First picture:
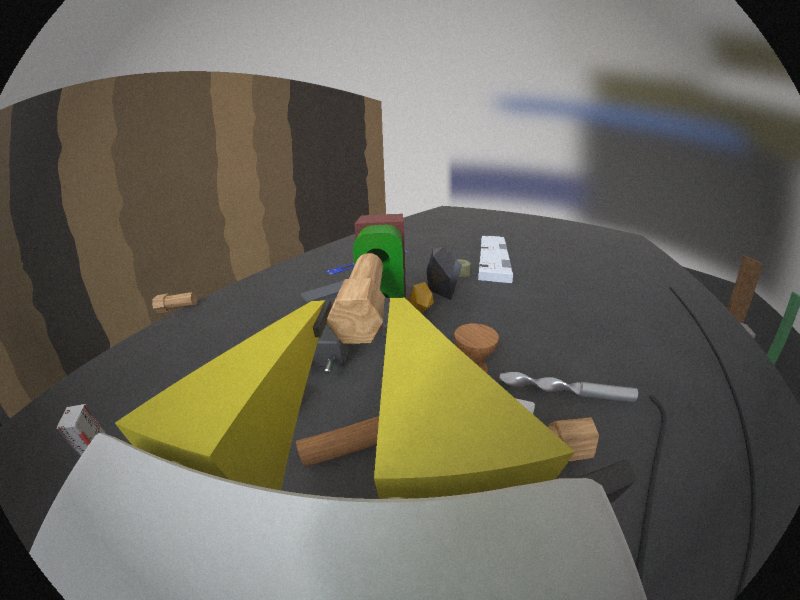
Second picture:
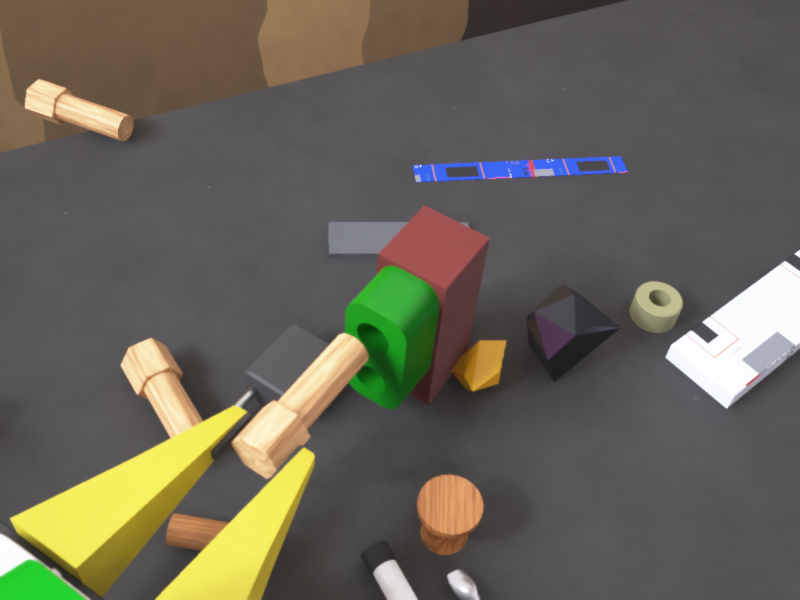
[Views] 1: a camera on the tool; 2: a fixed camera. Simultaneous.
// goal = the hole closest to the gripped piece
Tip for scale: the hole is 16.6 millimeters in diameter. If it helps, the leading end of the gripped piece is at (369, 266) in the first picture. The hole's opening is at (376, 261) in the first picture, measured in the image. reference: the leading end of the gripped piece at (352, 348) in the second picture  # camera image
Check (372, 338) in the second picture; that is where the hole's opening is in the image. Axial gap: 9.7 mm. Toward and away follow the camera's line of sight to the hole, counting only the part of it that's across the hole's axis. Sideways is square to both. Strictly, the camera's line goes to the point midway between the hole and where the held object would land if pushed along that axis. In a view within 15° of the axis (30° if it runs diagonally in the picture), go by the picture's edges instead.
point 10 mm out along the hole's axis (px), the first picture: (375, 266)
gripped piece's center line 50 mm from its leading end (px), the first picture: (358, 304)
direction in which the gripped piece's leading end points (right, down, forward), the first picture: [-0.01, -0.44, 0.90]
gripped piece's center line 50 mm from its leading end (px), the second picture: (279, 430)
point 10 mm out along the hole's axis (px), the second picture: (359, 353)
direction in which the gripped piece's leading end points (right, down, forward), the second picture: [0.55, -0.61, 0.57]
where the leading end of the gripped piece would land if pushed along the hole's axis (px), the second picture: (365, 334)
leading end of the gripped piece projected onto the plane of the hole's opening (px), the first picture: (370, 261)
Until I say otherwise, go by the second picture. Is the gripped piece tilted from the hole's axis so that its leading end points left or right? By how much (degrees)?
0°
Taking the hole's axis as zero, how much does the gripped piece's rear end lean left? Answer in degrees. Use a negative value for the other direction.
0
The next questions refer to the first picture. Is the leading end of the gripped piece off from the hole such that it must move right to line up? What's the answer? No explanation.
yes
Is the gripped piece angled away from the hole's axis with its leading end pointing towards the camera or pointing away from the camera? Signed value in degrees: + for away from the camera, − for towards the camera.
0
